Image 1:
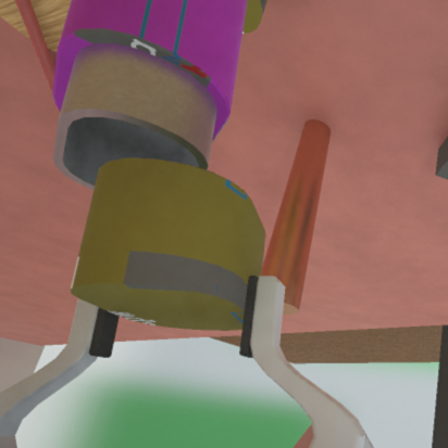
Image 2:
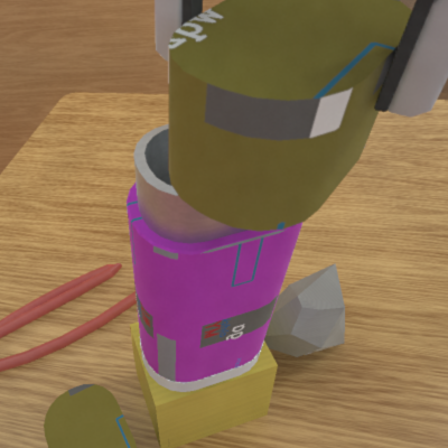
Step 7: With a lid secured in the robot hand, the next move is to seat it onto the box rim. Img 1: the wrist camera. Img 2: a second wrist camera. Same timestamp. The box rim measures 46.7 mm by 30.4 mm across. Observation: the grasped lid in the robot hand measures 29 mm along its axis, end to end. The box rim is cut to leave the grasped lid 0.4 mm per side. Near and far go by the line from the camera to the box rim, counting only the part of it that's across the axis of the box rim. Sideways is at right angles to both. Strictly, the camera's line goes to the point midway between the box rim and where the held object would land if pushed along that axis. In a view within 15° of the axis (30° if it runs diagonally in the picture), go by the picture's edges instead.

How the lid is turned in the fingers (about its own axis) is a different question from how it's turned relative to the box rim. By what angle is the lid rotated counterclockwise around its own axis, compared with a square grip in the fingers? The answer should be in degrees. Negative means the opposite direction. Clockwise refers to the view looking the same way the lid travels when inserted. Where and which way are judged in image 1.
-11
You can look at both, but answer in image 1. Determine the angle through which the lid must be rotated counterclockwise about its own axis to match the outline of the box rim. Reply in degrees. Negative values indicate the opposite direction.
-32
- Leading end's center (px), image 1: (194, 210)
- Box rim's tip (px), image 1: (131, 165)
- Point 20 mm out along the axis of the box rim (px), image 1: (116, 236)
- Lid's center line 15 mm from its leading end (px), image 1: (185, 261)
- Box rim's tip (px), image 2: (222, 148)
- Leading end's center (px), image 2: (268, 152)
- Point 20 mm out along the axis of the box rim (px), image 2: (229, 79)
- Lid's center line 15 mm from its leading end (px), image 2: (280, 94)
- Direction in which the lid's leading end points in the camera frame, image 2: [0.04, 0.69, 0.73]
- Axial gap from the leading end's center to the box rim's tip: 8.9 mm
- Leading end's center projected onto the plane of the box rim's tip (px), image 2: (262, 181)
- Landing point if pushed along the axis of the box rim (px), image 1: (199, 181)
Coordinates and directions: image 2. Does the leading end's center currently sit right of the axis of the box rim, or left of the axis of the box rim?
Right
